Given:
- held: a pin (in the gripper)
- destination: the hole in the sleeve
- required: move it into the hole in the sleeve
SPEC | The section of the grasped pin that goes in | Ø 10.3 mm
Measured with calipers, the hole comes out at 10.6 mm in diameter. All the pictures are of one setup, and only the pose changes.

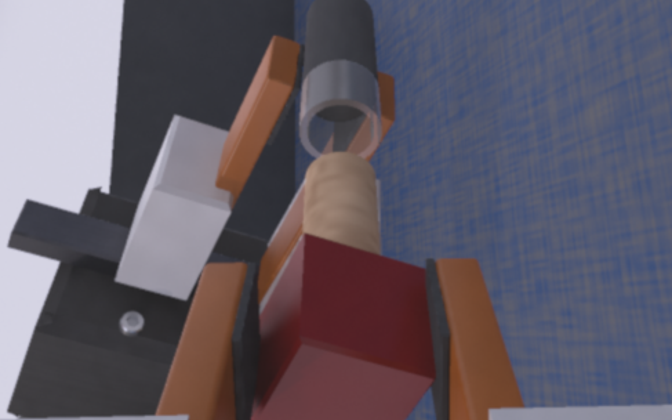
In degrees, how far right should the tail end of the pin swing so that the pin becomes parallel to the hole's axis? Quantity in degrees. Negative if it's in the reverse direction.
0

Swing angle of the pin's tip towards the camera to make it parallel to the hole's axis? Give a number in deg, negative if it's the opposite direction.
0

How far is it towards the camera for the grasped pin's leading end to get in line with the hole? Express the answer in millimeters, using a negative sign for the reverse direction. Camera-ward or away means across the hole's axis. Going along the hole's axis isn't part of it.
0.0

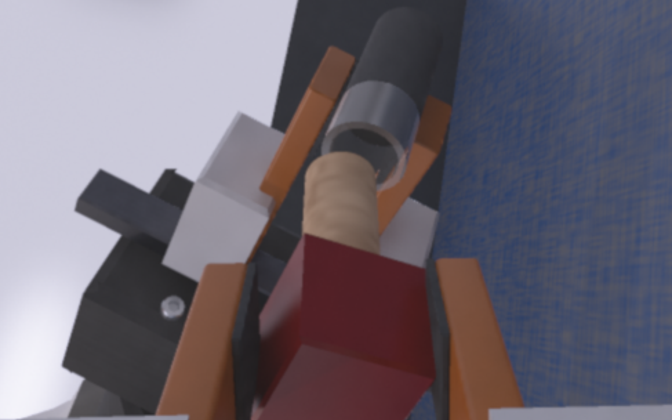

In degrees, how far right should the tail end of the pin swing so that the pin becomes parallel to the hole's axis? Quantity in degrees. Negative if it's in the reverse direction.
-15

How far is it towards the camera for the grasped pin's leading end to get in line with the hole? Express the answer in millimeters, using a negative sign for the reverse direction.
1.8

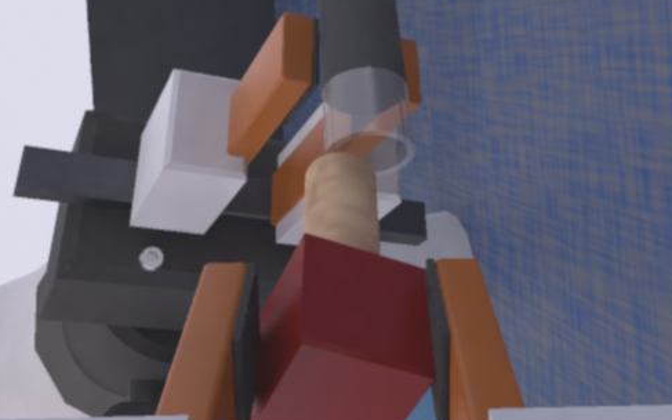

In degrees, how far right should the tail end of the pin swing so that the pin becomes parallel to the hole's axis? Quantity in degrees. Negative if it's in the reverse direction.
2

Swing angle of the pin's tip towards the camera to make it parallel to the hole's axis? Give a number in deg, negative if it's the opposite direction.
20

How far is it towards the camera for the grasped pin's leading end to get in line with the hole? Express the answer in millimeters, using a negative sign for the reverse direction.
3.0

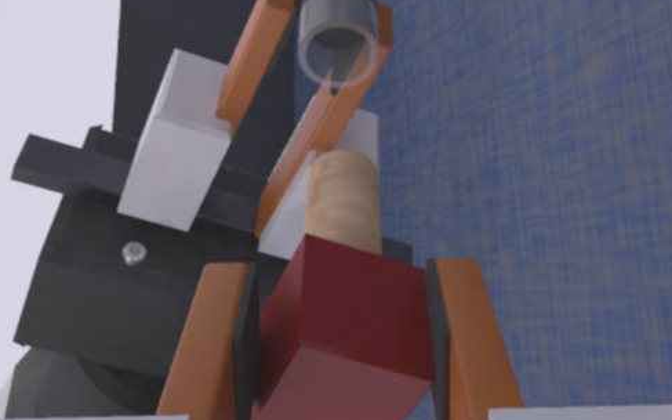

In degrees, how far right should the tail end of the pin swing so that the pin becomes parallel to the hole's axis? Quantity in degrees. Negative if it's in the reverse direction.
1

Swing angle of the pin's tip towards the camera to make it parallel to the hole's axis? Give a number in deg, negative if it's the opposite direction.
1

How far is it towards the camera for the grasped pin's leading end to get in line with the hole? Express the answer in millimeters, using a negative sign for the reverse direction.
8.6

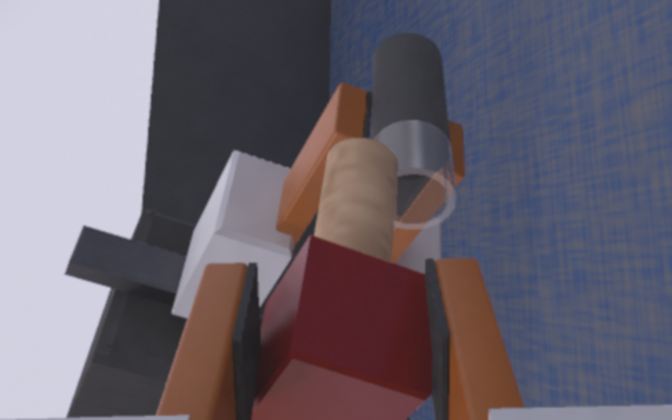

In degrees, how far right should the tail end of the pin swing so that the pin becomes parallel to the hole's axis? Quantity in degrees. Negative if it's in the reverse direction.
4

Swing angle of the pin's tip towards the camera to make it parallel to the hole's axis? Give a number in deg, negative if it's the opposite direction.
-4

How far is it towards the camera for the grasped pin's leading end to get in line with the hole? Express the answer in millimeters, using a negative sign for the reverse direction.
-9.5

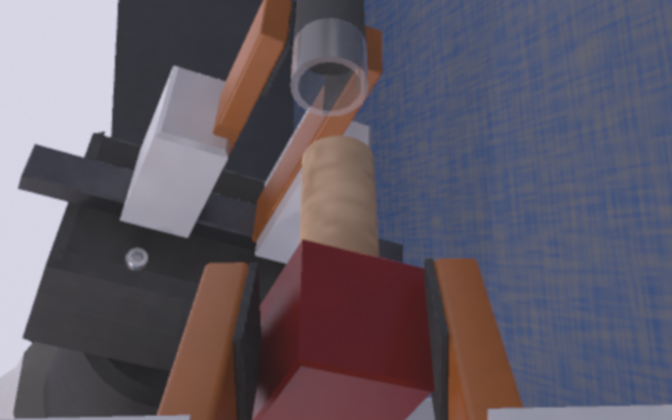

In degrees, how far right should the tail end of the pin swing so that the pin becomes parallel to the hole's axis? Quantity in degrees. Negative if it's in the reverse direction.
0

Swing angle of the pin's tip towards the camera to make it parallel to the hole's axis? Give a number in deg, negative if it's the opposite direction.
-4

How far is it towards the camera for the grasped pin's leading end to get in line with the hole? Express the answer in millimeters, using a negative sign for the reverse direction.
-3.9

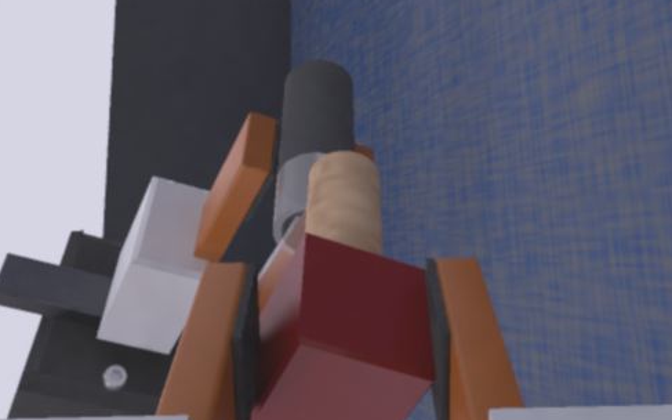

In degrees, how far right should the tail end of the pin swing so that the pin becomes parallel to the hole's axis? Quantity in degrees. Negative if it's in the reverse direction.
1

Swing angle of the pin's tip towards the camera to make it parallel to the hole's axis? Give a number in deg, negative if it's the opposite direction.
4

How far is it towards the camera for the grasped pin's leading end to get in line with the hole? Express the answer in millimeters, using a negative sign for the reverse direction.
-12.9

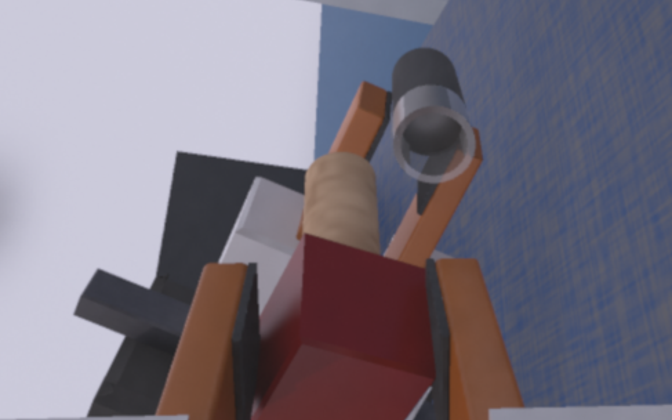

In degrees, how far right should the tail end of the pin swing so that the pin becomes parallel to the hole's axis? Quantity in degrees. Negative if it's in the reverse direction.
-3

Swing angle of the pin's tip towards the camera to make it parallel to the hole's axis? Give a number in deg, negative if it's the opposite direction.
-17

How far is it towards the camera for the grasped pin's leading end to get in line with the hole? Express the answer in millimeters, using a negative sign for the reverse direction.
0.7
